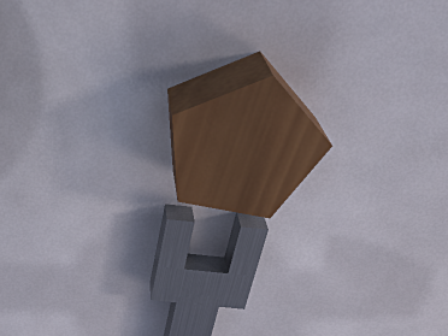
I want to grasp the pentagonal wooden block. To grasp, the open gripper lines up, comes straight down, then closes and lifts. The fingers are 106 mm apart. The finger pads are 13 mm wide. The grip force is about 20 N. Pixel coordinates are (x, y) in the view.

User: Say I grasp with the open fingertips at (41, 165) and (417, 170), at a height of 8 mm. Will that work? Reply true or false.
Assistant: true
